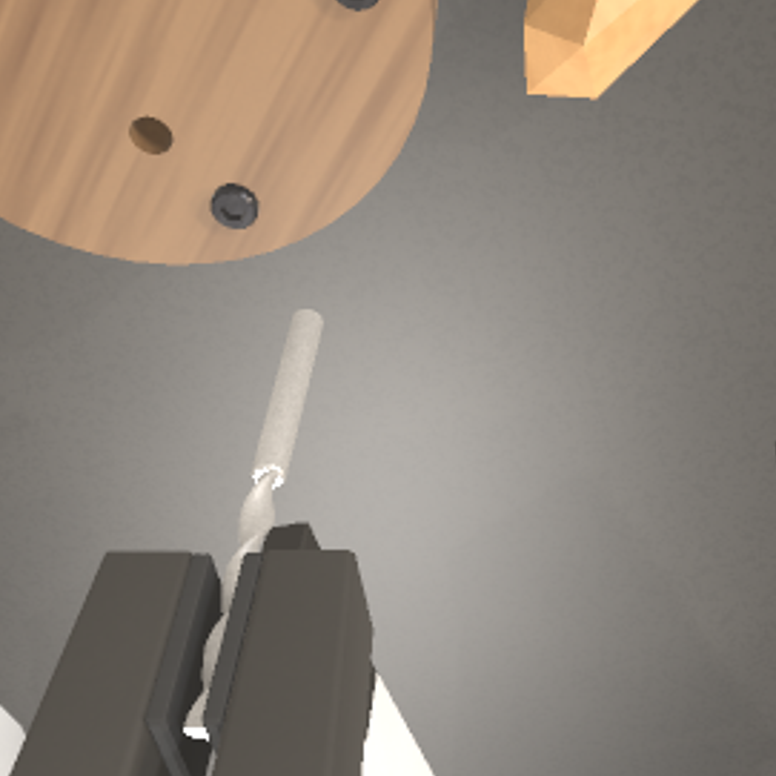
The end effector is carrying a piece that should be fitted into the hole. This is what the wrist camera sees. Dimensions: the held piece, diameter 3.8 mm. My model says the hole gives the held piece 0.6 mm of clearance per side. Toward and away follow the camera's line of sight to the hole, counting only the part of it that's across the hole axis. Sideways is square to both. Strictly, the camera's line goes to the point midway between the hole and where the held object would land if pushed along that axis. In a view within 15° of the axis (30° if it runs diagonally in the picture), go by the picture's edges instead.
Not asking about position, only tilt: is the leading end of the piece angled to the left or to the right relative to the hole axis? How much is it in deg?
right, 2°
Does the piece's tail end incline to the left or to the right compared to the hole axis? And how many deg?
left, 2°
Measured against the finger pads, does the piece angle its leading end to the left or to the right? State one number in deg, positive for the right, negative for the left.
0
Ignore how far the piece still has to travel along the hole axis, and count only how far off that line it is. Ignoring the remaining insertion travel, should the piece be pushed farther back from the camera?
No.
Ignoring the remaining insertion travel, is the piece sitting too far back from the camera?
Yes.
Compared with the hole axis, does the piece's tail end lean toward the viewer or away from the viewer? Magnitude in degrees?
away, 2°
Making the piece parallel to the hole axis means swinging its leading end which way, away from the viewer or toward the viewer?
away
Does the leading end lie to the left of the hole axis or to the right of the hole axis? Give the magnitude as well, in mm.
right, 23 mm
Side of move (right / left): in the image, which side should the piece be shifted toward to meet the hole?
Left
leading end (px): [308, 318]
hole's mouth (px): [151, 135]
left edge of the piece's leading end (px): [293, 314]
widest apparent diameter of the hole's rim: 46 px
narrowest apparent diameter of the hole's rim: 35 px
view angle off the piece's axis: 40°
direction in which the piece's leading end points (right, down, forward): [0.02, -0.74, 0.67]
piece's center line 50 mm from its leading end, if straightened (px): [249, 622]
